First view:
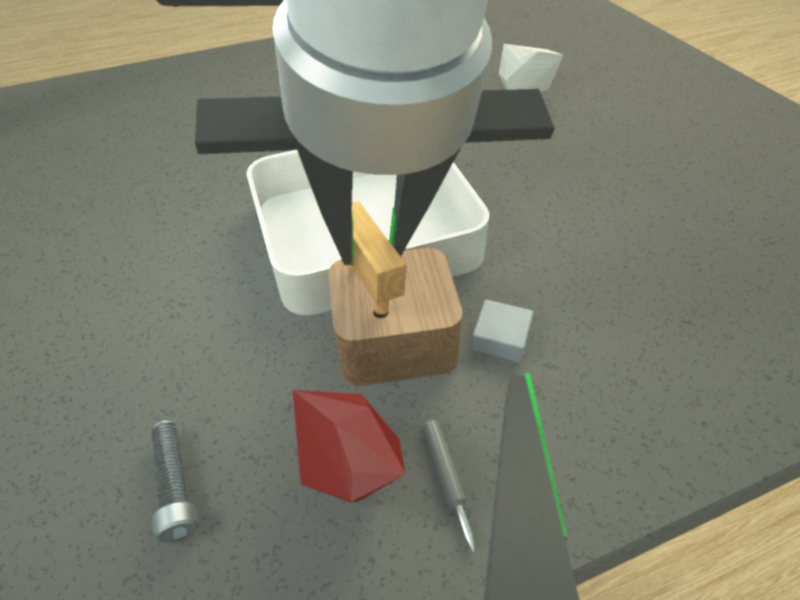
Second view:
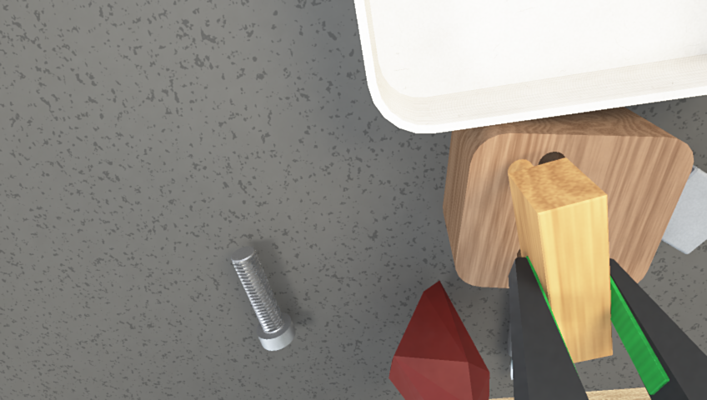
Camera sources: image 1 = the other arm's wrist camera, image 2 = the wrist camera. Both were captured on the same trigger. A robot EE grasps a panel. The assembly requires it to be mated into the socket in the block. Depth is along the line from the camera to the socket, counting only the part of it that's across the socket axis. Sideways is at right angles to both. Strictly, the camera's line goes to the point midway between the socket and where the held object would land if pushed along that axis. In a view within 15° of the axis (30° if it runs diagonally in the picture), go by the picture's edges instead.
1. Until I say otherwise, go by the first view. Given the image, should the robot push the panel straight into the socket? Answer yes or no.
No. Tilt the panel's back end 4° left, pivoting on its leading end. Turn it 18° clockwise, as seen from its back end. Shift the panel 5 mm right and 1 mm away from the camera. Then push it straight in.

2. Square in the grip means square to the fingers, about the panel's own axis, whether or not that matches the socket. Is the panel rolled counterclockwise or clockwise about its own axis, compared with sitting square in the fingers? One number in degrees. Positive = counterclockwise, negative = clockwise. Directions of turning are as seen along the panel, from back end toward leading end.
18

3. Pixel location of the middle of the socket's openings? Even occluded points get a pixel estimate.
[376, 288]

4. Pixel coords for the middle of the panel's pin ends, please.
[367, 287]

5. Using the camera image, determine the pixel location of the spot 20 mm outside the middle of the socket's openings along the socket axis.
[374, 261]

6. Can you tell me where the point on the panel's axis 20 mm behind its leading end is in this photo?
[367, 259]

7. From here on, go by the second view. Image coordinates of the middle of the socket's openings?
[539, 211]

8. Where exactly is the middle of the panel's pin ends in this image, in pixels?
[526, 215]

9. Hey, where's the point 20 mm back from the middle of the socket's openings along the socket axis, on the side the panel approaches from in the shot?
[561, 247]

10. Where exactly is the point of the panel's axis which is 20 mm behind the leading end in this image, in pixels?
[551, 251]

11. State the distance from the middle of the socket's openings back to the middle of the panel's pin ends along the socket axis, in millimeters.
2 mm

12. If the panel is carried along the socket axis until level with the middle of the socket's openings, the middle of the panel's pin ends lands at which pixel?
[524, 211]

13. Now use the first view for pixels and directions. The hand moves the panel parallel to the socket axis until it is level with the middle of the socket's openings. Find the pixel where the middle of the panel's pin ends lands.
[367, 290]

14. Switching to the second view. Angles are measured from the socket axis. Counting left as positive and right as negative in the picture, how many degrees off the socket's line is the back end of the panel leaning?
-3°

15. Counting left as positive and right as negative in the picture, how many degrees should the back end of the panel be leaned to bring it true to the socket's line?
3°
